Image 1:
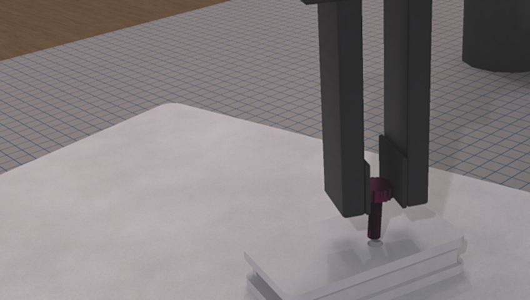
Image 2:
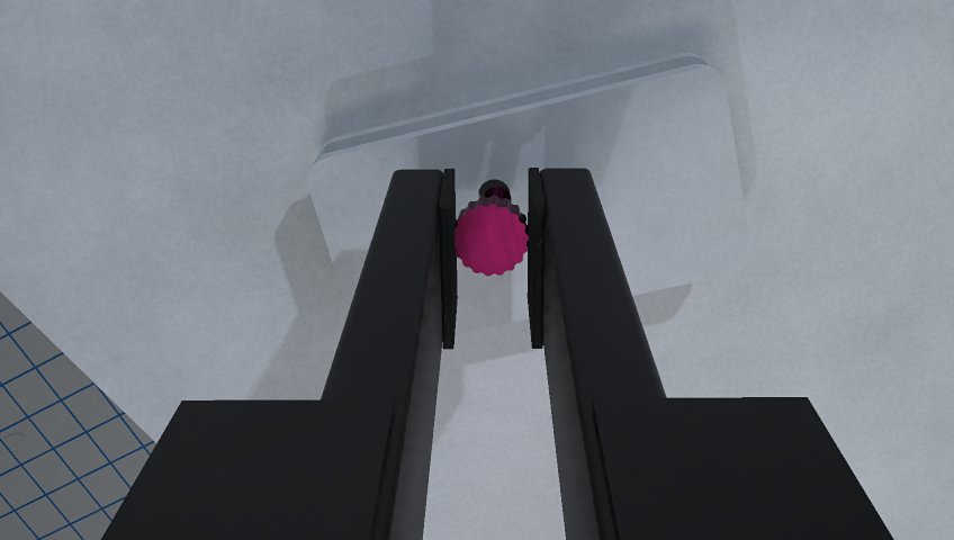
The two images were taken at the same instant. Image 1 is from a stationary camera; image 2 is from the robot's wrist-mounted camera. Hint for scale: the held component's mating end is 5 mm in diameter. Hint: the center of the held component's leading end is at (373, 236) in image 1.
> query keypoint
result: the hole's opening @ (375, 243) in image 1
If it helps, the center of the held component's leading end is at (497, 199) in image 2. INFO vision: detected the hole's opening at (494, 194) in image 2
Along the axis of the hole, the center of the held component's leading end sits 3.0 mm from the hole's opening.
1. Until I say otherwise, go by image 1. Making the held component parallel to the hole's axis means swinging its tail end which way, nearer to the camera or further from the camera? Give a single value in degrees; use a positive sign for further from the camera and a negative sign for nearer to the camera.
-1.1
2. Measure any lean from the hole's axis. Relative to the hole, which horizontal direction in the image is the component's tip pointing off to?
Left
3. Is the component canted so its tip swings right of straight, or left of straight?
Left
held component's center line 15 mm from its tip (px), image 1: (375, 200)
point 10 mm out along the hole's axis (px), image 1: (375, 219)
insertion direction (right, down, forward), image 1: [0.07, 0.91, 0.41]
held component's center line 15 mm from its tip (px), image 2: (492, 227)
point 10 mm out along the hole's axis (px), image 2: (494, 212)
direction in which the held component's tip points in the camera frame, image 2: [0.07, -0.37, 0.93]
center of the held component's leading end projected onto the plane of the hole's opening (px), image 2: (497, 193)
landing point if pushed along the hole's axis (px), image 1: (373, 243)
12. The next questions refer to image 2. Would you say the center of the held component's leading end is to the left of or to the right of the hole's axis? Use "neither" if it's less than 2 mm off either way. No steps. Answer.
neither
